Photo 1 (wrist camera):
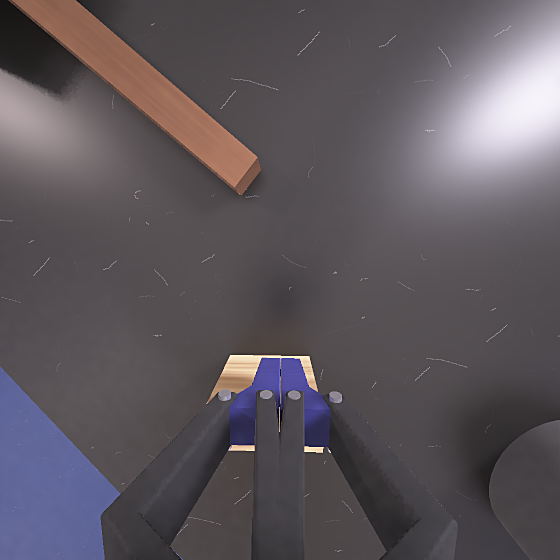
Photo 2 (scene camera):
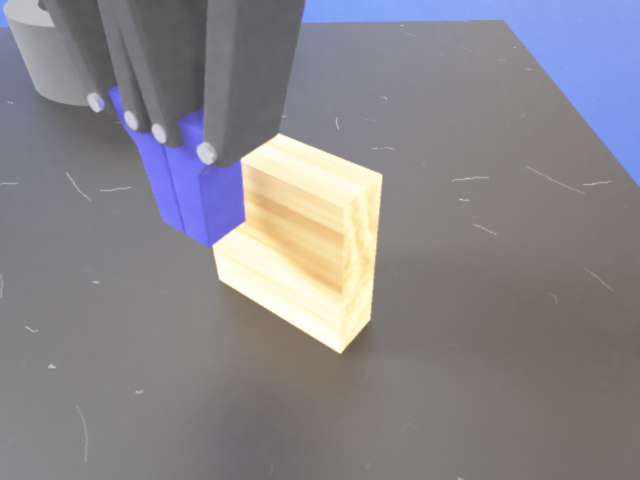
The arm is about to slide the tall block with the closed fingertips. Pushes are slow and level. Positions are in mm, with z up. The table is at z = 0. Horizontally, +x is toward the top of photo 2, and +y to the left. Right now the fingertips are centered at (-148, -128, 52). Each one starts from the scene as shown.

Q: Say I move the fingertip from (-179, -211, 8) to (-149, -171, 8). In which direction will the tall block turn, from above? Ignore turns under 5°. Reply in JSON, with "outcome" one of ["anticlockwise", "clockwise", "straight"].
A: {"outcome": "straight"}

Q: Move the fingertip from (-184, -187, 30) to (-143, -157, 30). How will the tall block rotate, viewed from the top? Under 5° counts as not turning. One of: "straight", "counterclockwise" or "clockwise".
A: straight

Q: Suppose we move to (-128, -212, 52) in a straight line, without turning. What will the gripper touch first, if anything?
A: The tall block

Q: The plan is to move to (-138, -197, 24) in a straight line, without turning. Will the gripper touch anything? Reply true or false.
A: true

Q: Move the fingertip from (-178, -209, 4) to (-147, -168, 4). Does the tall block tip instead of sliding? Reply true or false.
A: false

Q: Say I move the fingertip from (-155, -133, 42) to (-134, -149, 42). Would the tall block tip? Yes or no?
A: Yes

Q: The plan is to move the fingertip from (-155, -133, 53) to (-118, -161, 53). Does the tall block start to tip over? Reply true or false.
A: true

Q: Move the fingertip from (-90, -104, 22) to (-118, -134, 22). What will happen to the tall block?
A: It slides along with almost no turn.

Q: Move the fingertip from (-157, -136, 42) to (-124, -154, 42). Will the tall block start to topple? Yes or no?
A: Yes
